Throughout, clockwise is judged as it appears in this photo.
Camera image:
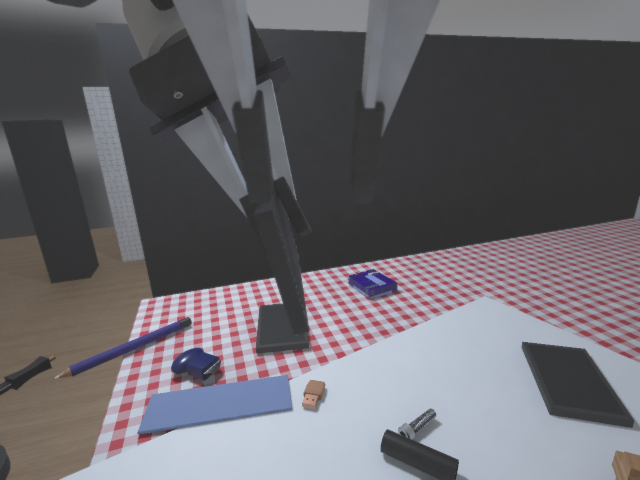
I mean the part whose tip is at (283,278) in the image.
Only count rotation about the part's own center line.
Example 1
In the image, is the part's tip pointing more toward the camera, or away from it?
toward
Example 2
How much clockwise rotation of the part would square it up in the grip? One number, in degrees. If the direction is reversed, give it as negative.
-12
